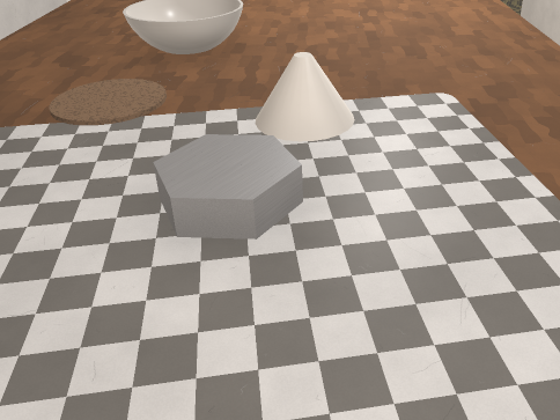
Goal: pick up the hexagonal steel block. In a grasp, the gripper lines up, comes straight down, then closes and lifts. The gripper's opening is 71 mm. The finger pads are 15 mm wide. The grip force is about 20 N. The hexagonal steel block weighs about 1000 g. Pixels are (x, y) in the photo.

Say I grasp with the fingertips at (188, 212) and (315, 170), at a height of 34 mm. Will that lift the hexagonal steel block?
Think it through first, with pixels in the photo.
Way in: clear.
Between the pads: nothing. They close 9 mm short of it.
Answer: No
